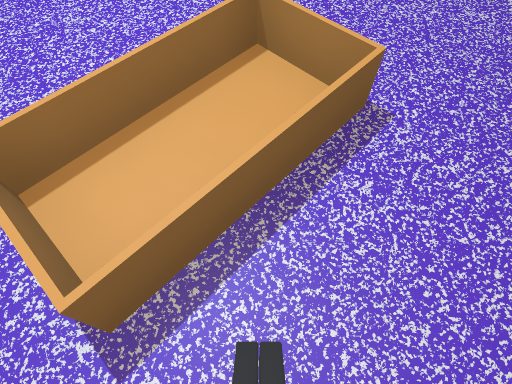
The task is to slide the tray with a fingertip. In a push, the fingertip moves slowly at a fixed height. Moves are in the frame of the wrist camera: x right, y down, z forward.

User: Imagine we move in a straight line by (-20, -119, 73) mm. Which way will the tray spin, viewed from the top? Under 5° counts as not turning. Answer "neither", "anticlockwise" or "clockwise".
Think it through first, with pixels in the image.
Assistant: The push goes from (258, 360) to (224, 98).
In the image, it goes mostly up.
The center of mass is at (200, 131). Projected to the push's height, it's at (195, 111).
The push's line passes right of the center of mass.
Pushing up, right of the center of mass, turns it counterclockwise.
Answer: anticlockwise

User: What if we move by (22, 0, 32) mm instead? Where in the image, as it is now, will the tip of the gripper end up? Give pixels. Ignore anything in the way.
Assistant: (306, 325)

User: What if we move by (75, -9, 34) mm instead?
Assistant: (414, 304)
